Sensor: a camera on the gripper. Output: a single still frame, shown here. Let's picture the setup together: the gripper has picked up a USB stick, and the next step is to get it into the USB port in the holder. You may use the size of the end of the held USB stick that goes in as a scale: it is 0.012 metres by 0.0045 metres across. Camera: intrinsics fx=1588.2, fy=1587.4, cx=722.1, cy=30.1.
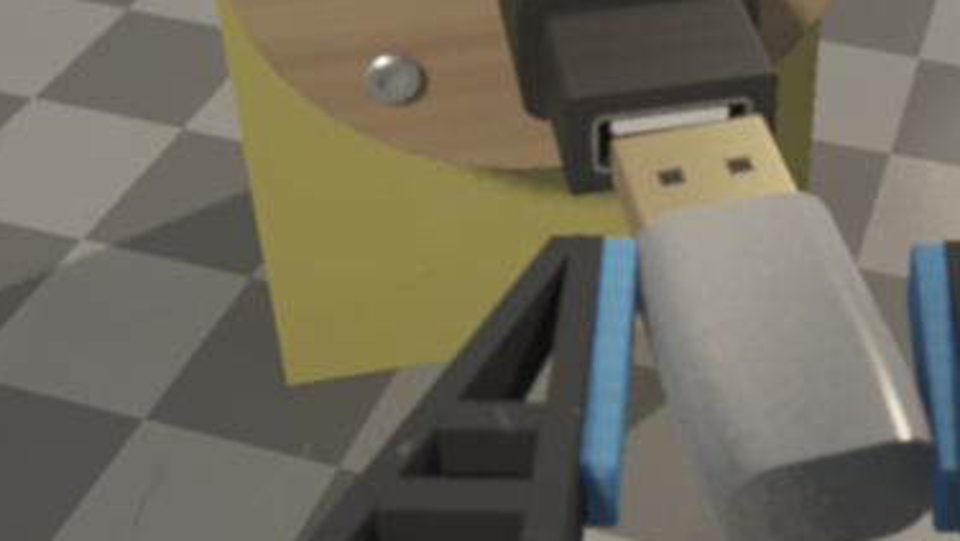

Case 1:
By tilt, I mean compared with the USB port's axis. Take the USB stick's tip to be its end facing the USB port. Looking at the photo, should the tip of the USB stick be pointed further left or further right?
It should be pointed further right.
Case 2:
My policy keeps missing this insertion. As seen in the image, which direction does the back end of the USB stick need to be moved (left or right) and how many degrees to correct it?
Left, 2 degrees
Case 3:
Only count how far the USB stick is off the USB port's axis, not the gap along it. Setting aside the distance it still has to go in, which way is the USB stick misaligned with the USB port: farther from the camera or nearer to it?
Nearer
